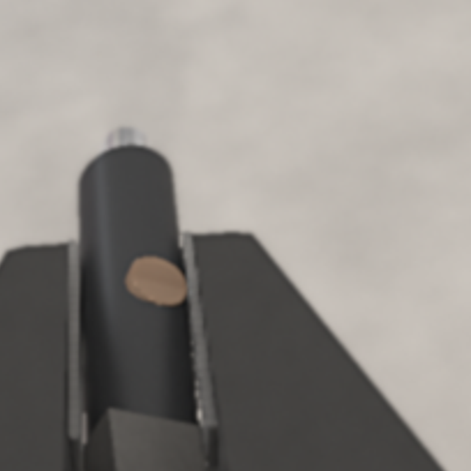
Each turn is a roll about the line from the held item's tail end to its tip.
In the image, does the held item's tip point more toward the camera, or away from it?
away

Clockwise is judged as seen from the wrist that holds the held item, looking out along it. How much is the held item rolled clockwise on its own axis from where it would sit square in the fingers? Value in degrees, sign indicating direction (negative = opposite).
25
